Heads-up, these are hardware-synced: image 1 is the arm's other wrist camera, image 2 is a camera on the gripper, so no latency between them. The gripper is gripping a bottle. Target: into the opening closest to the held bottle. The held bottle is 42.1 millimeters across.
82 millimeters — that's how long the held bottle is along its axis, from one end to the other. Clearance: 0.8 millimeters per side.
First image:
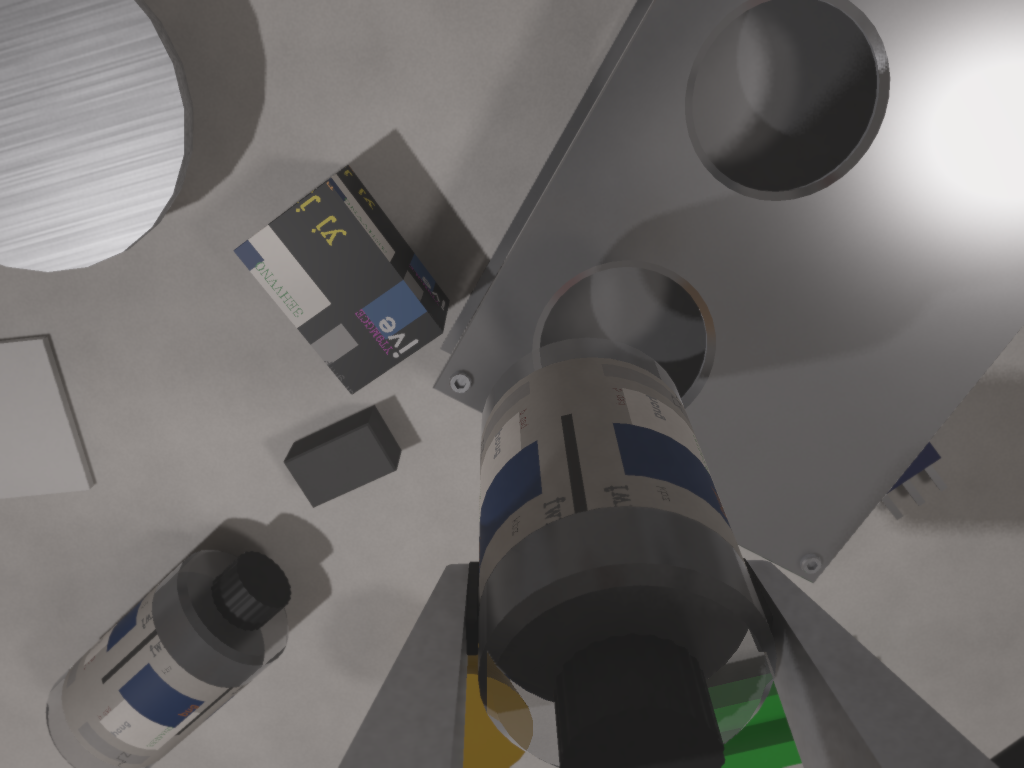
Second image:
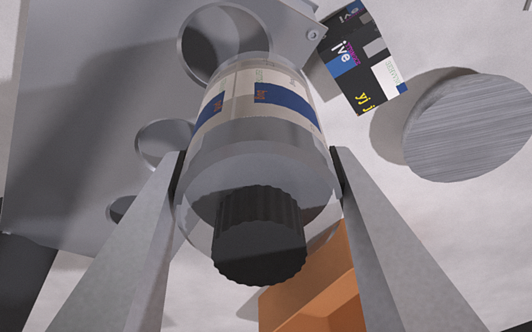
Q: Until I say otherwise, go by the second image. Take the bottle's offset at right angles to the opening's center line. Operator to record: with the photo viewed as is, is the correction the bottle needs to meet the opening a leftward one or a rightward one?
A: Leftward
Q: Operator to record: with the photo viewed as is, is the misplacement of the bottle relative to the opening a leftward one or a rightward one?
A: Rightward
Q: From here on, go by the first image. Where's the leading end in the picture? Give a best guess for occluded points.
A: (581, 423)
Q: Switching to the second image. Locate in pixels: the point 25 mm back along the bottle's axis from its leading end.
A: (258, 131)
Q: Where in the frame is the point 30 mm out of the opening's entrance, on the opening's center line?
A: (222, 82)
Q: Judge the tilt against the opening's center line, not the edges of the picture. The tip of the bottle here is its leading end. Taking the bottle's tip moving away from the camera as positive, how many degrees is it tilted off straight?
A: 8°
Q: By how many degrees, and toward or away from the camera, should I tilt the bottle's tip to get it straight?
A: 8 degrees, toward the camera.
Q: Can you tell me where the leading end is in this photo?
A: (257, 101)
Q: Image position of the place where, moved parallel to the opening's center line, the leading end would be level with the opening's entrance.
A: (256, 51)
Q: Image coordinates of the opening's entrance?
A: (225, 51)
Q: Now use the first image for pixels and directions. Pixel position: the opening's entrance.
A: (623, 350)
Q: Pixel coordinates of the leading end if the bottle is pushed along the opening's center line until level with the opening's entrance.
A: (565, 350)
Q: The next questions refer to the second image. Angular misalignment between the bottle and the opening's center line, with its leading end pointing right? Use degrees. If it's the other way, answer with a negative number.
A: 1
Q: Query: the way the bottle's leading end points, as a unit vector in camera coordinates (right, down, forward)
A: [-0.02, -0.56, 0.83]
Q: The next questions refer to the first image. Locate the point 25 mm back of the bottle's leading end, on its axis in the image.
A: (594, 495)
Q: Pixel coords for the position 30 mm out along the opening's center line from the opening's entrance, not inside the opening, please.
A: (641, 393)
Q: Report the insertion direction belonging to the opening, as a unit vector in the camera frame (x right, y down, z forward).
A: [0.00, -0.36, 0.93]
